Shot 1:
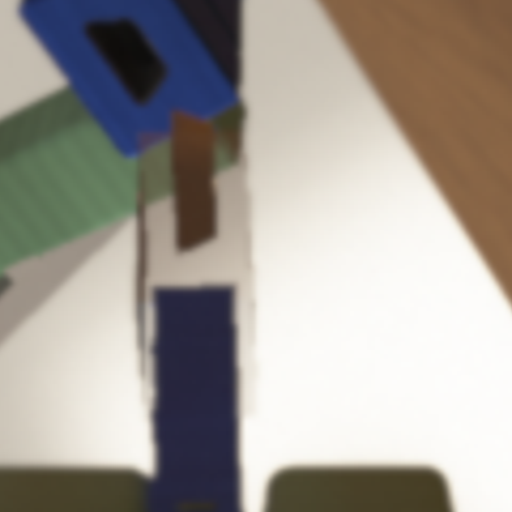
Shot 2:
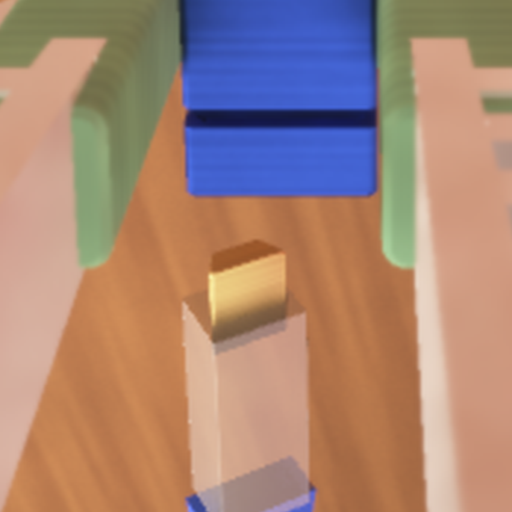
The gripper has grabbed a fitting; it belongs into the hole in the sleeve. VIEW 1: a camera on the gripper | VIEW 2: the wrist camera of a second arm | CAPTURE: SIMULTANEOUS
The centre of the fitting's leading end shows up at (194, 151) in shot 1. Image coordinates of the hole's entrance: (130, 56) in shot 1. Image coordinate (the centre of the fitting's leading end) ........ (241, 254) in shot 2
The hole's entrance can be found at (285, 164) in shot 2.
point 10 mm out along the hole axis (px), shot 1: (123, 122)
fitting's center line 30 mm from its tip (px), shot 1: (198, 396)
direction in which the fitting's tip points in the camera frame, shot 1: [-0.05, -0.57, 0.82]
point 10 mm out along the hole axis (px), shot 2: (288, 269)
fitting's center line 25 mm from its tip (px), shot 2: (250, 482)
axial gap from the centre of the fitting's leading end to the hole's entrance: 11 mm
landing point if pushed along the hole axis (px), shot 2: (238, 144)
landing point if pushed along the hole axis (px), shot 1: (198, 79)

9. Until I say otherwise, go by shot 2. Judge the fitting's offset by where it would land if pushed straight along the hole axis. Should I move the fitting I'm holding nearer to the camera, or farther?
I should move it nearer.

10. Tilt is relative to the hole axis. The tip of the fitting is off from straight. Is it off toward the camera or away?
toward

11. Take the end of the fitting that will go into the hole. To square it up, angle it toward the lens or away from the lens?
Away from the lens

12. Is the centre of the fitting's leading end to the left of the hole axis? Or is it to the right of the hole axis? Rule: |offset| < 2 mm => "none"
left

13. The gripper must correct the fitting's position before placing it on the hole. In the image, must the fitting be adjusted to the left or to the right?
To the right

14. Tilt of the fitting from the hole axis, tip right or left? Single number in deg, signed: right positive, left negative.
0

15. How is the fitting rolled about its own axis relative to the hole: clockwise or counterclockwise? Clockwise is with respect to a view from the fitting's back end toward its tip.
clockwise

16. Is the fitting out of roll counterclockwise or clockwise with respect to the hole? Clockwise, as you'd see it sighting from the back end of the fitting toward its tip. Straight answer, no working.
clockwise

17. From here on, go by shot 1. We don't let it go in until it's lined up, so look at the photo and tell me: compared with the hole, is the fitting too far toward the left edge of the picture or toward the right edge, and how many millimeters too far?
Toward the right edge, 5 mm
